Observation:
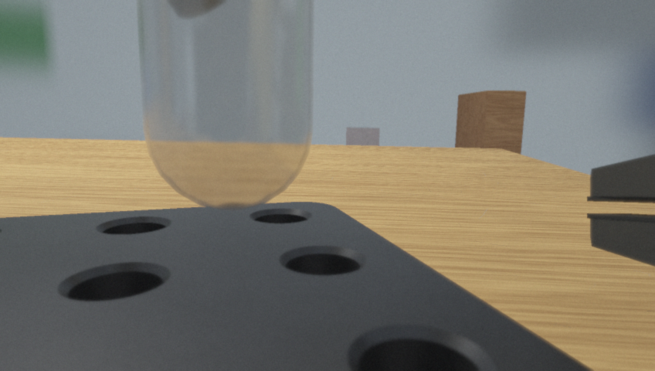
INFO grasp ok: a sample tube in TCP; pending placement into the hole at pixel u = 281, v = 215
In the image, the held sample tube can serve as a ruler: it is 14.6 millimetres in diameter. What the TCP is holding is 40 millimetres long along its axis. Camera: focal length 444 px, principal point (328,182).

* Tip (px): (232,206)
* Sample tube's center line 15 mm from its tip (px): (229,38)
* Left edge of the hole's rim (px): (254,215)
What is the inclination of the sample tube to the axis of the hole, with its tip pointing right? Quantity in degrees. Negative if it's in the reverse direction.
0
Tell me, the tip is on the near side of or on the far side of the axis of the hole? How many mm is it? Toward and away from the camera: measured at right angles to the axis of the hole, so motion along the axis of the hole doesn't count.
Near side, 81.8 mm
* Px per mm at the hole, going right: 3.6
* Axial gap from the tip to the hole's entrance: 21.1 mm
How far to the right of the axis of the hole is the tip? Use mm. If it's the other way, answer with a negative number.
-6.7
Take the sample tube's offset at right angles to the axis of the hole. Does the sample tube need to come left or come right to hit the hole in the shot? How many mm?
Right, 6.7 mm
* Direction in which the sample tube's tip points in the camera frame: [-0.02, 0.99, 0.17]
